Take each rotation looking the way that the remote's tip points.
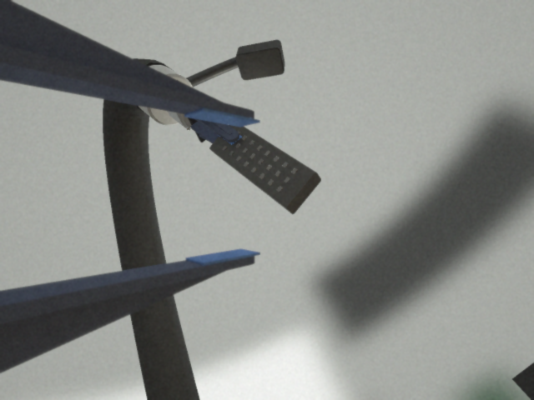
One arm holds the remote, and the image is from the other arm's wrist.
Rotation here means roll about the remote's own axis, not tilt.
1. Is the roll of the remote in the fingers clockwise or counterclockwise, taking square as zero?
Clockwise
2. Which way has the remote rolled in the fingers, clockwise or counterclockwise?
Clockwise
